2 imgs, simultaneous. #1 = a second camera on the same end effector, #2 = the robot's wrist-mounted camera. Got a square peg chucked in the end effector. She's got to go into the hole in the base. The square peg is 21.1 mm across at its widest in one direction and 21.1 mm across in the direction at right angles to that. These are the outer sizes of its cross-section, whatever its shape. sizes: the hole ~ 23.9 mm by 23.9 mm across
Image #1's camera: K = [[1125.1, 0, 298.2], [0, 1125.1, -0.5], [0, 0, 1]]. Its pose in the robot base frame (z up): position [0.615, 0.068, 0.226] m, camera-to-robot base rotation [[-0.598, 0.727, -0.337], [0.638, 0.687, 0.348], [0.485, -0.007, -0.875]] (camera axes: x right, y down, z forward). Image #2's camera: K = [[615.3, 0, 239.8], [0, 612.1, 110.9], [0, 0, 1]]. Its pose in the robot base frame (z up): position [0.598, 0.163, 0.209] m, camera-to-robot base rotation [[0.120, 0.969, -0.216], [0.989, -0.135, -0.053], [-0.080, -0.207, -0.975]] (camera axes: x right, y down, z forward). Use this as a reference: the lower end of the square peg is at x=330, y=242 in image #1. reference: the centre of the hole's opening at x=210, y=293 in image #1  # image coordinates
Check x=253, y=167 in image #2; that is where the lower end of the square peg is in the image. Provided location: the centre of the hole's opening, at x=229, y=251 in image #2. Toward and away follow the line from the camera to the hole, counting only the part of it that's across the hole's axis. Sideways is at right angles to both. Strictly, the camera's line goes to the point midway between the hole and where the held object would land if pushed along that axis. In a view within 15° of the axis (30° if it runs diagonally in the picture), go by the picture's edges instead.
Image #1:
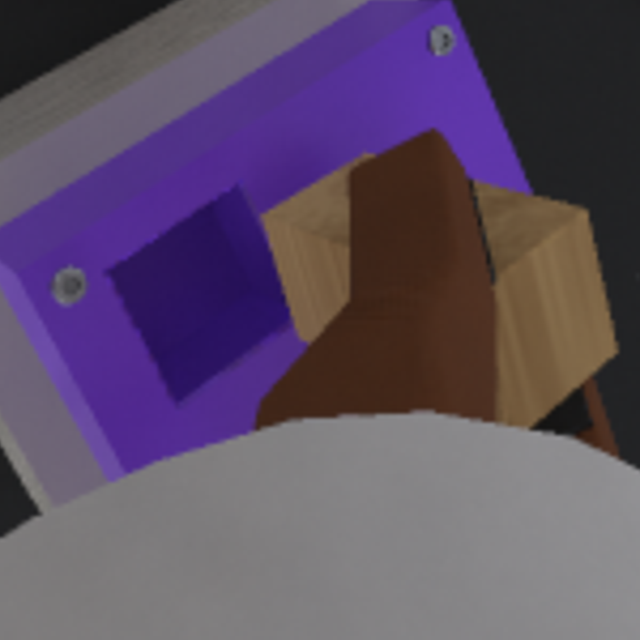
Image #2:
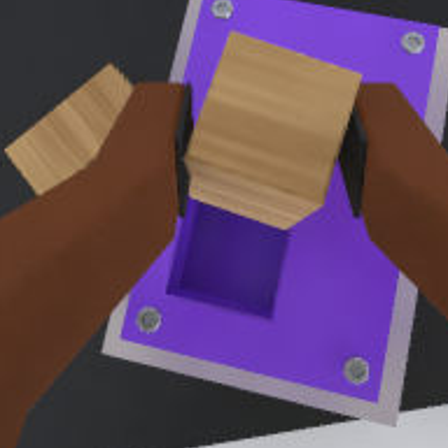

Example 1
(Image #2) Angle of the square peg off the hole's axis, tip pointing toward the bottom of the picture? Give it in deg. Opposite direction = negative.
4
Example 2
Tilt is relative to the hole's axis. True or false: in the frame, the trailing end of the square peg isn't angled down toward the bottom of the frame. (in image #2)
True
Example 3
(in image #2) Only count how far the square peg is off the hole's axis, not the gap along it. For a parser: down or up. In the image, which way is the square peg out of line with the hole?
up
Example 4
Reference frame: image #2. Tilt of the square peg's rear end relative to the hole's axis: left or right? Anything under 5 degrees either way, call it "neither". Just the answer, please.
right
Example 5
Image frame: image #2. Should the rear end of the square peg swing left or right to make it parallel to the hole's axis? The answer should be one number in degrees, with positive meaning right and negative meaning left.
-8
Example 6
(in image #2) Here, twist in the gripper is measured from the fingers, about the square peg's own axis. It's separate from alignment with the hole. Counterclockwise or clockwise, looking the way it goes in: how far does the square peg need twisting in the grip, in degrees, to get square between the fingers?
counterclockwise, 19 degrees
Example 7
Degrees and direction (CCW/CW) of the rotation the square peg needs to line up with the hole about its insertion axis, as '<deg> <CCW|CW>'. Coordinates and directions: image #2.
6 CCW
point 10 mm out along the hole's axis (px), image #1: x=239, y=308
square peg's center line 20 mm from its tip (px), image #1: x=419, y=275
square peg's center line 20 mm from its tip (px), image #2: x=261, y=148
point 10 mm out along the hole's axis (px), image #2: x=224, y=252
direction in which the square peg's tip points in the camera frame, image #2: [-0.06, 0.27, 0.96]
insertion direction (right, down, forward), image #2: [0.08, 0.21, 0.97]
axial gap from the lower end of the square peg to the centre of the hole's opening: 6 mm
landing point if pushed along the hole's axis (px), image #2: x=254, y=171
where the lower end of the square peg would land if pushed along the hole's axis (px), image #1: x=310, y=235
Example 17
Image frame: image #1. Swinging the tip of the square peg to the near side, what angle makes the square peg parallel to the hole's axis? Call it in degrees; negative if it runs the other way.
-9
